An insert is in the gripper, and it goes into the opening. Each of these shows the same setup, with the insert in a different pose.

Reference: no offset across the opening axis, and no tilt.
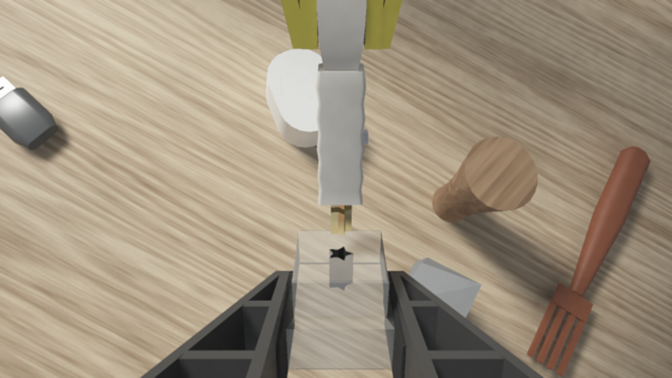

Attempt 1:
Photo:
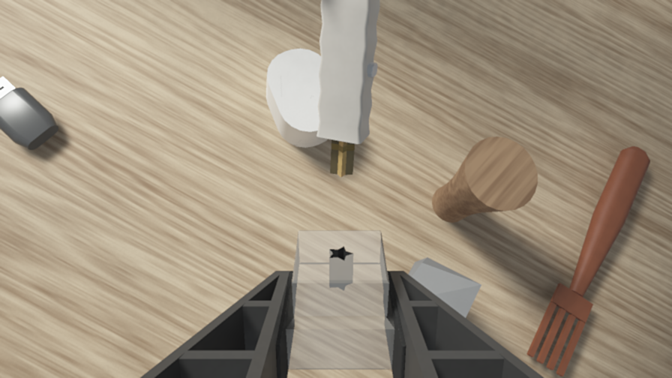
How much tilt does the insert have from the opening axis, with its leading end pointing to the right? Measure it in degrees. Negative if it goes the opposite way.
-2.6
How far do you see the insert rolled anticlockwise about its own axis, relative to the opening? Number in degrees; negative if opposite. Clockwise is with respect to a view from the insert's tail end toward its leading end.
-20.5
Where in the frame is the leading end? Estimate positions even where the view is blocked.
[341, 172]
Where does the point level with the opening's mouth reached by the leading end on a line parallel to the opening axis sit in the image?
[341, 250]

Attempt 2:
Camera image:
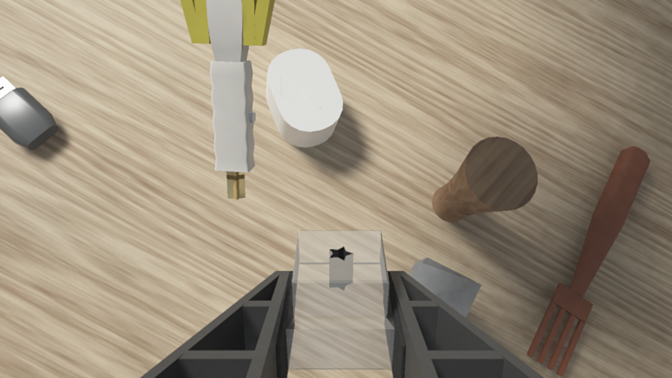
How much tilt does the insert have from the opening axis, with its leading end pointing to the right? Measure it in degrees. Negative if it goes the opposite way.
-2.8
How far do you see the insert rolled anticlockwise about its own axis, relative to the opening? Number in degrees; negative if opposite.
-5.6
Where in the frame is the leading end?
[236, 197]
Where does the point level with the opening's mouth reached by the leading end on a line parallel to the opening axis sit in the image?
[236, 199]

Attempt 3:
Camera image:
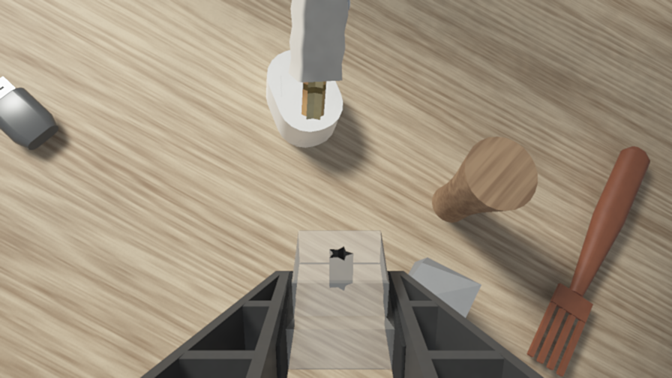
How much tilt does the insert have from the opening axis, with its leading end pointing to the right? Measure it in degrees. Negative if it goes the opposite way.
-4.6
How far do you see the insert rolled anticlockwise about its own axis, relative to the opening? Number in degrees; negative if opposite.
+23.2
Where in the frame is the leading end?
[312, 116]
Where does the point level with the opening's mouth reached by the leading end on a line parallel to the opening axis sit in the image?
[315, 240]

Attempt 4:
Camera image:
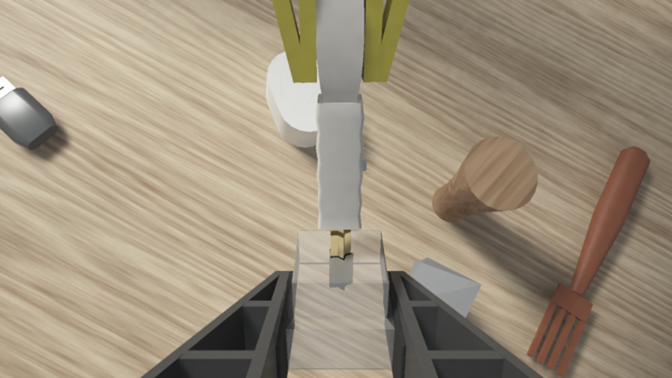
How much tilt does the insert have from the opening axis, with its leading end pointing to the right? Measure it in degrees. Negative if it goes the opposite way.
+0.2
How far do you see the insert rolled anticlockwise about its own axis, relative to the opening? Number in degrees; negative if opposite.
0.0
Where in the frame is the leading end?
[339, 252]
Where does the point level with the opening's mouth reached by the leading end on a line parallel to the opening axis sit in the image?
[339, 253]

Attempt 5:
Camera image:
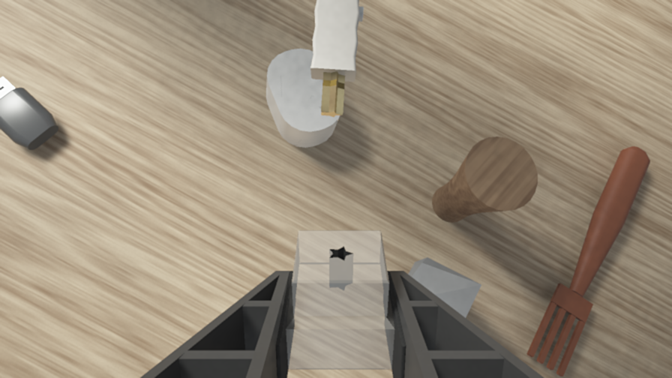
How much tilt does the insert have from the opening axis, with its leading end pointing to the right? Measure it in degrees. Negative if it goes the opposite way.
-3.6
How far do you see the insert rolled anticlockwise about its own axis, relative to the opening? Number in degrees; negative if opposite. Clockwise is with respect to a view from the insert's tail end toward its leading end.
-0.1
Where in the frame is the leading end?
[330, 114]
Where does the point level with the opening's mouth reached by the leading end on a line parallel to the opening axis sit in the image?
[331, 240]

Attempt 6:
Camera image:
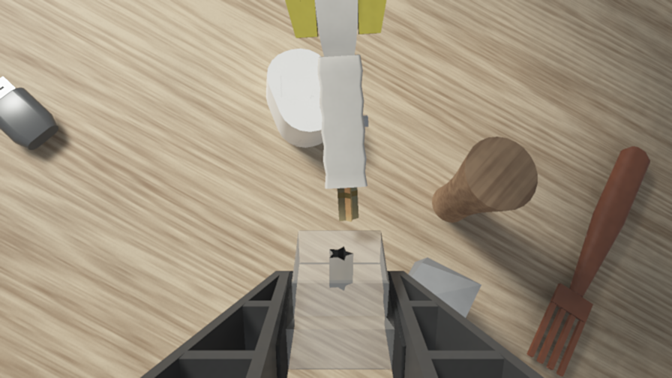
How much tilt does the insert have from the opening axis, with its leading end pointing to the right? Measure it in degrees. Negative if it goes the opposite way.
+3.5
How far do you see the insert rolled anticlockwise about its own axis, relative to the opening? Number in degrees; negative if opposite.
0.0
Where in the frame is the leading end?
[347, 218]
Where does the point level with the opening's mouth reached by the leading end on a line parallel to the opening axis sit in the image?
[347, 242]

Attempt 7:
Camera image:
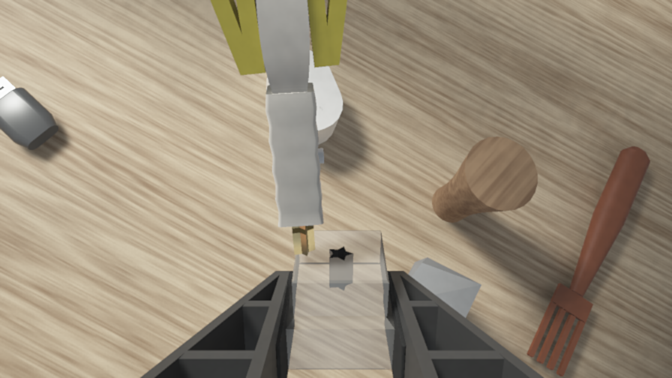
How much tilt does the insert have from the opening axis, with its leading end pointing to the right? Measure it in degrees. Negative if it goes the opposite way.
+2.3
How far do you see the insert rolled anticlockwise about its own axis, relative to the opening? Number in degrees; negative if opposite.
+4.0
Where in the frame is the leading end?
[303, 250]
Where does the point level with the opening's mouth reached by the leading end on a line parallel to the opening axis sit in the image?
[304, 262]
